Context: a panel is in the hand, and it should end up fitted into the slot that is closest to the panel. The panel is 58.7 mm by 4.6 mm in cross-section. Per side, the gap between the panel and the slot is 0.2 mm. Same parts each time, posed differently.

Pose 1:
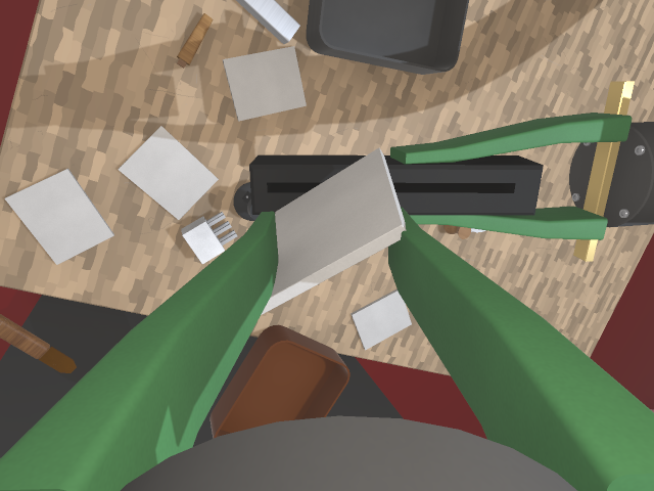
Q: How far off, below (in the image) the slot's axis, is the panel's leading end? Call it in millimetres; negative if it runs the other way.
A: -2.6
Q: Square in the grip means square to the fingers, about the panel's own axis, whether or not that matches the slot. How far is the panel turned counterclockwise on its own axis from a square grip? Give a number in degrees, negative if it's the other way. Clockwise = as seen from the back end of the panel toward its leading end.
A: +32
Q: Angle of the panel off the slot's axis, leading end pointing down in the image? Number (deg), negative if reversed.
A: -11
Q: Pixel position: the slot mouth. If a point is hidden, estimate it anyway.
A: [327, 187]

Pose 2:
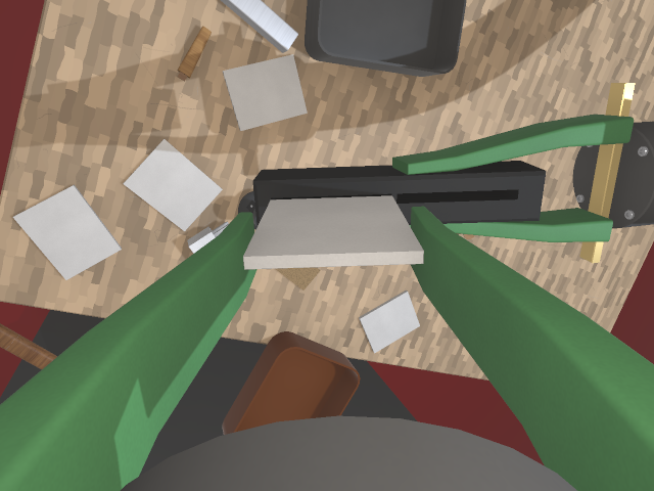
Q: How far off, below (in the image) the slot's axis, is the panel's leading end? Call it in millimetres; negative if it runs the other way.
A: 0.0
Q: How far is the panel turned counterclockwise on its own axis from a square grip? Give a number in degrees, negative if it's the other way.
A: 0
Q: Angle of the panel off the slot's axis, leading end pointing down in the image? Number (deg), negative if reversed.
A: 0
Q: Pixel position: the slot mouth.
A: [331, 201]
